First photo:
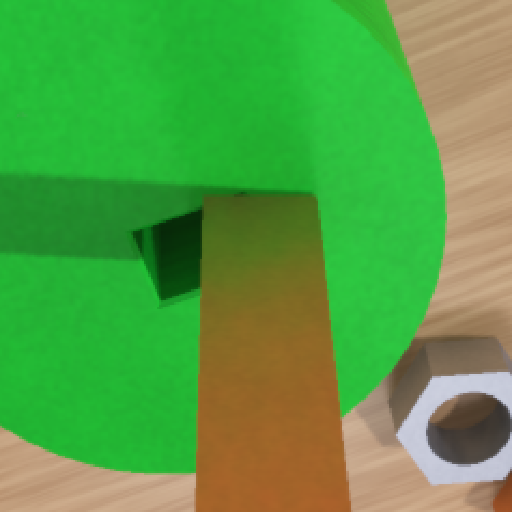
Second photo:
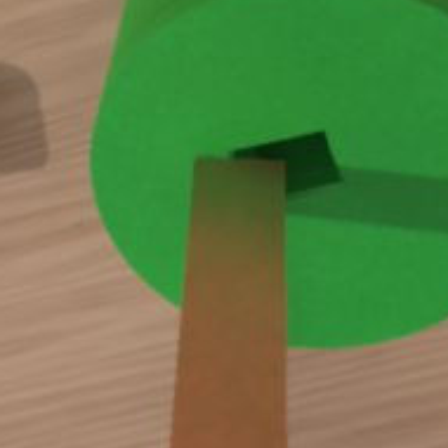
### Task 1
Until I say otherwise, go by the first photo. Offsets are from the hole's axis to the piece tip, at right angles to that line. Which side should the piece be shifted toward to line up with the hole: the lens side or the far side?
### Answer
the far side
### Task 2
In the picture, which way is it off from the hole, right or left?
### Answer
right
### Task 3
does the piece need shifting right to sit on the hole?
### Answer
no
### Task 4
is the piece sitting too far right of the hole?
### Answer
yes
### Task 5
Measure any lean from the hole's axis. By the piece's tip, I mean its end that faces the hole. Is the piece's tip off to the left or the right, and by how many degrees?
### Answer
The right, 2°
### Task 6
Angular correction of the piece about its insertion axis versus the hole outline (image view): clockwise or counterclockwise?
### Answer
counterclockwise
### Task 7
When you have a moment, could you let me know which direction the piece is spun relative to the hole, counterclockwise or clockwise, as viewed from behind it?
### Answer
Clockwise
